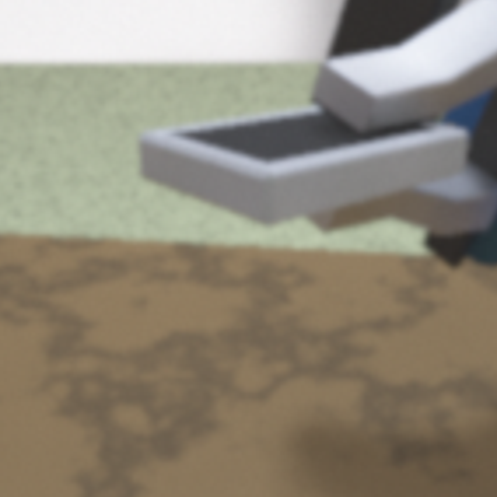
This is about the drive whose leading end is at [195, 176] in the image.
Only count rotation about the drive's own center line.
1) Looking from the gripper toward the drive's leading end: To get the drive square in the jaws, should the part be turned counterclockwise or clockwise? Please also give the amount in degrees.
counterclockwise, 19 deg
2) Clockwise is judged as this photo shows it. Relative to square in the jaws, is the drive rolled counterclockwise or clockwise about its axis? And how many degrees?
counterclockwise, 19 deg
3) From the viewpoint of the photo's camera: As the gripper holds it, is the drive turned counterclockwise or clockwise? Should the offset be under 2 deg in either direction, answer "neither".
counterclockwise
